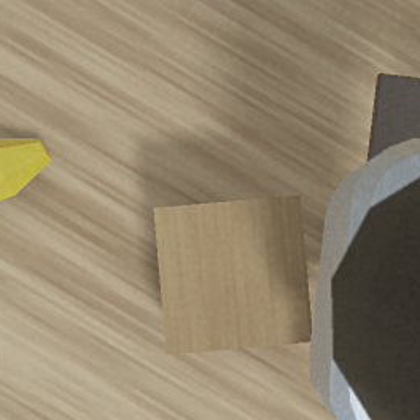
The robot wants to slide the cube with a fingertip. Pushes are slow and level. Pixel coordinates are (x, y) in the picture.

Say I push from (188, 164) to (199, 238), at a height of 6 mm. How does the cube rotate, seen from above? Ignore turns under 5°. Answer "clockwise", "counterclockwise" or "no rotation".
counterclockwise
